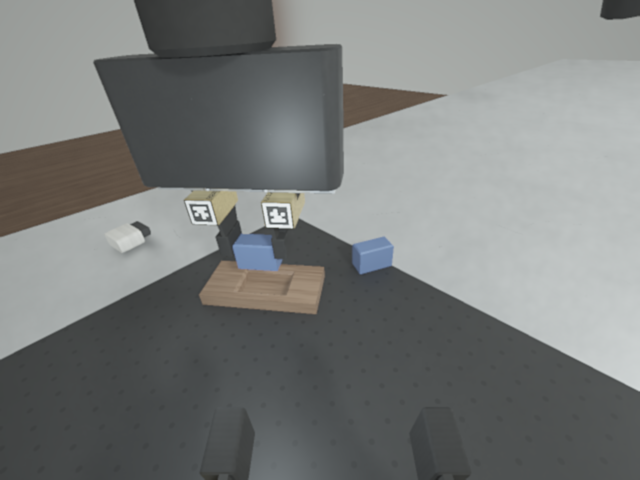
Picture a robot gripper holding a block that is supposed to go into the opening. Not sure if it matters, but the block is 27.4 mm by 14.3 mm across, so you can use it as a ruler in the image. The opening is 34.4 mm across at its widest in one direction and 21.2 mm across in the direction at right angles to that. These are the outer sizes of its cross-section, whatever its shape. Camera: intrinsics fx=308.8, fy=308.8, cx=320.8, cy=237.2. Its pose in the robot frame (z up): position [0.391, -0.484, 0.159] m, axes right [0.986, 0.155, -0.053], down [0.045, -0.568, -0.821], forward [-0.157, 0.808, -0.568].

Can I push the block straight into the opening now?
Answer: Yes. It's lined up and straight, so guide it straight in.
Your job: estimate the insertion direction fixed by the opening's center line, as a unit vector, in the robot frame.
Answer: [0.00, 0.00, -1.00]
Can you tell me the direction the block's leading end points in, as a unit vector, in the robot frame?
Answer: [0.00, 0.00, -1.00]
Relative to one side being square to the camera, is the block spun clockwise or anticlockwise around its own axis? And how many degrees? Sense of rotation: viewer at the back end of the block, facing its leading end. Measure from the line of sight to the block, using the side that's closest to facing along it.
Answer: Clockwise, 25 deg
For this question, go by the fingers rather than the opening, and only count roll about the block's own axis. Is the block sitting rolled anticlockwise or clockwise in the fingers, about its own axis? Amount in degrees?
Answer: 0 deg
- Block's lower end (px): (261, 264)
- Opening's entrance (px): (265, 281)
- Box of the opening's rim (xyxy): [237, 270, 291, 293]
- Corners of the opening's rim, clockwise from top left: (247, 270), (291, 272), (284, 293), (237, 289)
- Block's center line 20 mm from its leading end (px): (256, 240)
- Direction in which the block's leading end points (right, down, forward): [0.05, 0.82, 0.57]
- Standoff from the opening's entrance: 15.8 mm
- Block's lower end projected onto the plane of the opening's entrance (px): (265, 281)
